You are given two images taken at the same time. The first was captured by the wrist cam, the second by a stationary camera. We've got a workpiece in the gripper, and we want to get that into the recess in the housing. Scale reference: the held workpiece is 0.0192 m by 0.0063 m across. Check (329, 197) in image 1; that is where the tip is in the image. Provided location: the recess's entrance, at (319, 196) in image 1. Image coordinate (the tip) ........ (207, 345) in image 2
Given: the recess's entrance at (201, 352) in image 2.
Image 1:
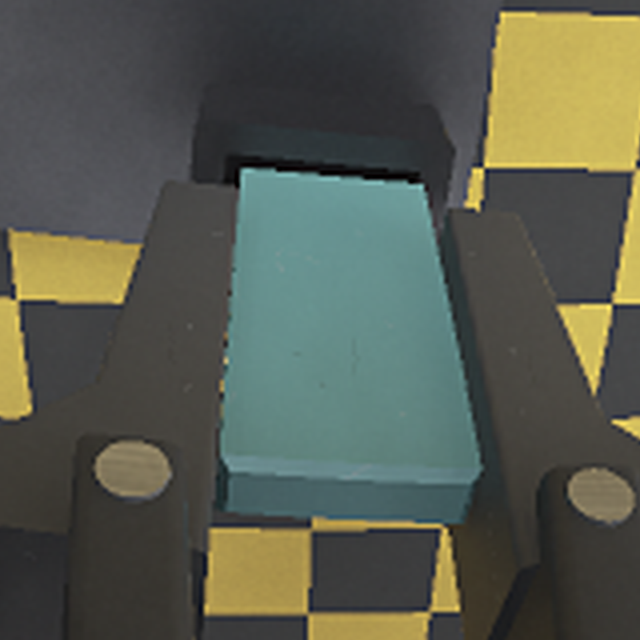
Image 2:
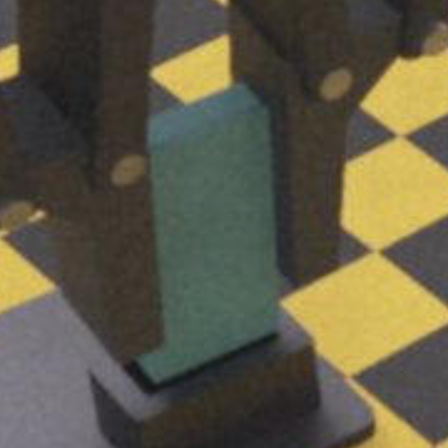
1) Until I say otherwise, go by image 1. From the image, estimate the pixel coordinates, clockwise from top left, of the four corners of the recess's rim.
(225, 153), (419, 172), (408, 236), (219, 219)
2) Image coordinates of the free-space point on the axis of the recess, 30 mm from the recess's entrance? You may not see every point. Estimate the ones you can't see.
(330, 352)
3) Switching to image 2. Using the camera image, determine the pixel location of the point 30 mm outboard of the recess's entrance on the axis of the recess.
(174, 179)
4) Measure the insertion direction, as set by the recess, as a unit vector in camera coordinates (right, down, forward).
[-0.03, 0.73, 0.69]
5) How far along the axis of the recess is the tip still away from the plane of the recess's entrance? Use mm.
0 mm
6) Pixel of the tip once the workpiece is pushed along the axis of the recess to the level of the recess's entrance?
(207, 348)
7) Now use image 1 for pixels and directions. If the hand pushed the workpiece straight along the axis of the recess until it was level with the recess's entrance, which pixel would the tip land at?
(329, 195)
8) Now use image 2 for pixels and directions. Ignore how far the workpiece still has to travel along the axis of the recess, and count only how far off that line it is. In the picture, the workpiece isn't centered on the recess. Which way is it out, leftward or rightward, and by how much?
Rightward, 1 mm
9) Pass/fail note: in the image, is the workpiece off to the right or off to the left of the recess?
Off to the right
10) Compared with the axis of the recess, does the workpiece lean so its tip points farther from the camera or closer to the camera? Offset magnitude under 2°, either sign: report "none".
Farther
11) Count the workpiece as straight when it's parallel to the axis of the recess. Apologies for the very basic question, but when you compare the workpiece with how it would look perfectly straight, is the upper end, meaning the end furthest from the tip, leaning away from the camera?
No
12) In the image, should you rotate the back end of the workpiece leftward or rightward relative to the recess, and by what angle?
Leftward, 3°
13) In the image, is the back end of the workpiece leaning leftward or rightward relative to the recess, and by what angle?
Rightward, 3°
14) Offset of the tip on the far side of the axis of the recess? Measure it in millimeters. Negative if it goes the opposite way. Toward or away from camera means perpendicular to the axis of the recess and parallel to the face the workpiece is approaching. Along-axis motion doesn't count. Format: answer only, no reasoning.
1
